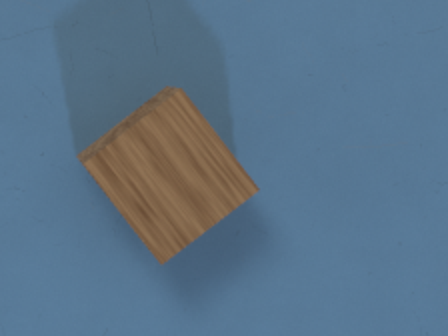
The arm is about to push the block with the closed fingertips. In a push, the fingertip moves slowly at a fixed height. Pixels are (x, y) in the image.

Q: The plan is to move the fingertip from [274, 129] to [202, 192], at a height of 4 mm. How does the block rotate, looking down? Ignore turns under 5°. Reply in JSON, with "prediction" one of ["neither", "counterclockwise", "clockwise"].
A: {"prediction": "clockwise"}
